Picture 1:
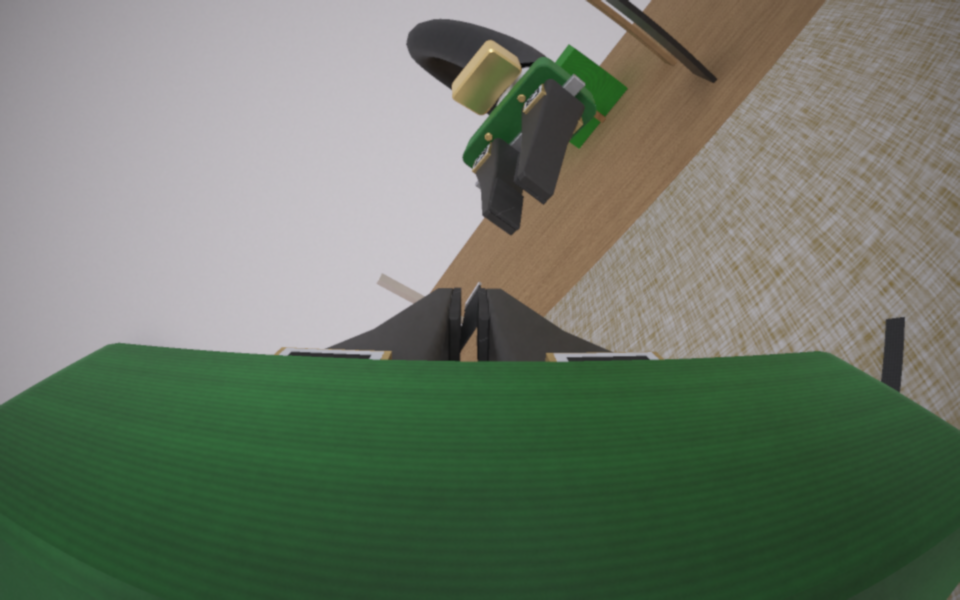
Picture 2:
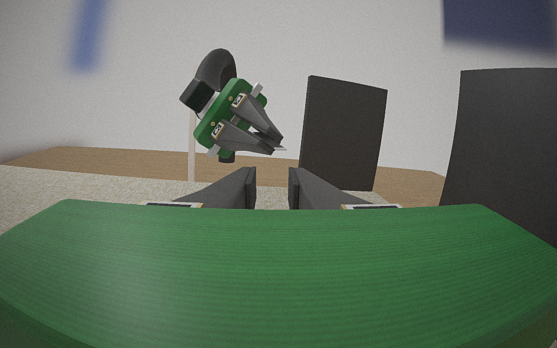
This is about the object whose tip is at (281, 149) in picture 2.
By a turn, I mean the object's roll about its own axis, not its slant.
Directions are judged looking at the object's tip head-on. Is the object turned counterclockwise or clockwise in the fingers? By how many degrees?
Counterclockwise, 30.8°

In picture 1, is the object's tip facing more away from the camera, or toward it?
Away

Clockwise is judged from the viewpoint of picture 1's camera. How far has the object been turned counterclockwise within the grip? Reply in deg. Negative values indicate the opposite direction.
-30.8
